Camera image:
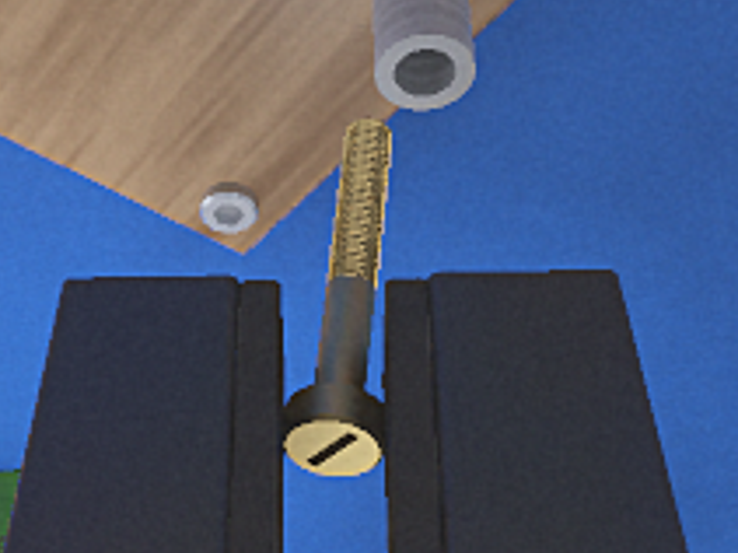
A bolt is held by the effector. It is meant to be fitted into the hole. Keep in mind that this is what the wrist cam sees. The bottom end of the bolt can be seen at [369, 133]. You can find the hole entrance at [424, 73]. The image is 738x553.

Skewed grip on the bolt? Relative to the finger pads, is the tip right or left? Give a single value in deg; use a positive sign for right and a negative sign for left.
5.7

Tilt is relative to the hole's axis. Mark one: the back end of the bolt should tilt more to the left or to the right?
right

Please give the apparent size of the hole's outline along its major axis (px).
63 px

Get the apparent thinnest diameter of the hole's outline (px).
46 px

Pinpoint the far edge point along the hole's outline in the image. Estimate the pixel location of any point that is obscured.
[425, 96]

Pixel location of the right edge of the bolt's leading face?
[392, 133]

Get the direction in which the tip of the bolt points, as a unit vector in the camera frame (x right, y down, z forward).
[0.19, -0.77, 0.61]

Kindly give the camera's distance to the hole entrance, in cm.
10.8 cm

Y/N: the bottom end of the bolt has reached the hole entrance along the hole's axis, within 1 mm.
No

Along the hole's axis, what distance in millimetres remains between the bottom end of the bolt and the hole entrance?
6 mm

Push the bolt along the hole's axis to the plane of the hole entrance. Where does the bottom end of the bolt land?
[367, 76]

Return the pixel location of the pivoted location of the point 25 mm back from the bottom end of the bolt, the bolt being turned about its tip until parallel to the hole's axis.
[378, 450]
